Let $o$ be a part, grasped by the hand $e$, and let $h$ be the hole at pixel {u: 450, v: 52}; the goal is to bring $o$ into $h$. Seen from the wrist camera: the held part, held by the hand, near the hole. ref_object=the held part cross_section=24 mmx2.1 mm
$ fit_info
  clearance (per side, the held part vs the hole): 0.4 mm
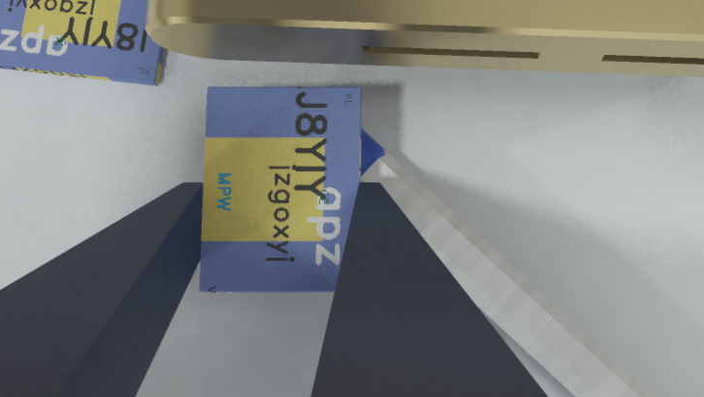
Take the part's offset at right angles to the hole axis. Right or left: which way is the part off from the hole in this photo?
It's off to the left.
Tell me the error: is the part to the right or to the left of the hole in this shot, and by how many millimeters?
To the left, 24 millimeters
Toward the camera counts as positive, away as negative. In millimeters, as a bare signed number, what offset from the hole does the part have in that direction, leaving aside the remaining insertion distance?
-18
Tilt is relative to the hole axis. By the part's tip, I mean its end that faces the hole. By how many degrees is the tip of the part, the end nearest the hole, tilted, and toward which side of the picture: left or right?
2.1° to the left
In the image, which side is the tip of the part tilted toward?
Left
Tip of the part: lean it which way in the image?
Right
